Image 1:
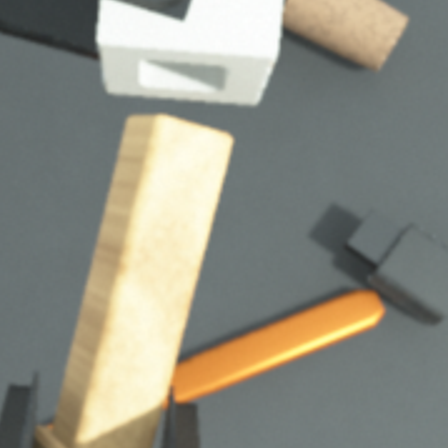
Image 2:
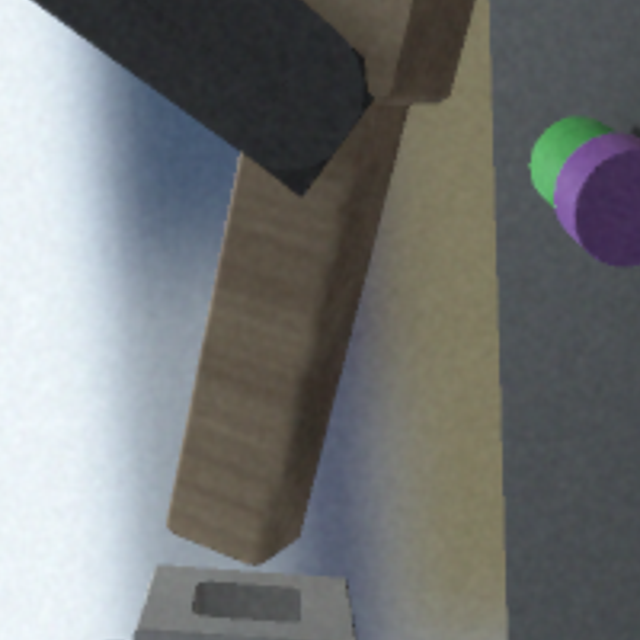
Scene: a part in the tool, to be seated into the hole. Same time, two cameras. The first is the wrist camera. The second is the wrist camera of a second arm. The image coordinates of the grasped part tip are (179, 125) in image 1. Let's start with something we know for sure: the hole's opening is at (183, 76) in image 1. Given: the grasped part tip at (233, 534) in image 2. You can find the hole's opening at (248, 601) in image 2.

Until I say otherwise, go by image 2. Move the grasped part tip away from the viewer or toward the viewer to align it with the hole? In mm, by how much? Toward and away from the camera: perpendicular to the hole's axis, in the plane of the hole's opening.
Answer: toward, 0.2 mm
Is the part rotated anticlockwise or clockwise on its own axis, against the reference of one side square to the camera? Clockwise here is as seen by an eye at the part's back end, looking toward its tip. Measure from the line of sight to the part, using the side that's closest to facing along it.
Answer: clockwise
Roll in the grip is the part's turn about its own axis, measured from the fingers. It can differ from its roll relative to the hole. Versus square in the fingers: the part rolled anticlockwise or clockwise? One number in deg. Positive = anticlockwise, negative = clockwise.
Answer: -21
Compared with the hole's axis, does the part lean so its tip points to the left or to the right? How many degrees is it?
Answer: left, 8 degrees
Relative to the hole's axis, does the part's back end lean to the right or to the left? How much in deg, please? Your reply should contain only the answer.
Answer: right, 8 degrees
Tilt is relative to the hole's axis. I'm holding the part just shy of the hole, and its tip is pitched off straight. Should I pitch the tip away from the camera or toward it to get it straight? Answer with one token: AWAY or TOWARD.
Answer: TOWARD
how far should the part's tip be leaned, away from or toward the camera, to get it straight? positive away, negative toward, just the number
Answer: -9°
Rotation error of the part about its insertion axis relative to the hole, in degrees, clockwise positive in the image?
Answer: +24
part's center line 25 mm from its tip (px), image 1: (143, 270)
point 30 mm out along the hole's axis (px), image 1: (166, 251)
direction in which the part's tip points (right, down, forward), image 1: [0.24, -0.96, -0.13]
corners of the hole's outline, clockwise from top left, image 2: (197, 580), (303, 588), (305, 623), (189, 615)
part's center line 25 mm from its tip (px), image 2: (274, 354)
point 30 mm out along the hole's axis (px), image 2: (265, 378)
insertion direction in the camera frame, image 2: [-0.06, 0.95, 0.30]
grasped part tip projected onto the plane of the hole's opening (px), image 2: (228, 599)
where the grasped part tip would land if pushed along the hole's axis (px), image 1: (185, 71)
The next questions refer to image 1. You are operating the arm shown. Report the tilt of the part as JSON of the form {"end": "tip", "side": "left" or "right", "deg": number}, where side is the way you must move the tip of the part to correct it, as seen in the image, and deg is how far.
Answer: {"end": "tip", "side": "left", "deg": 9}
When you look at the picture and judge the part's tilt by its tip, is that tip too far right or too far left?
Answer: The tip is too far right.
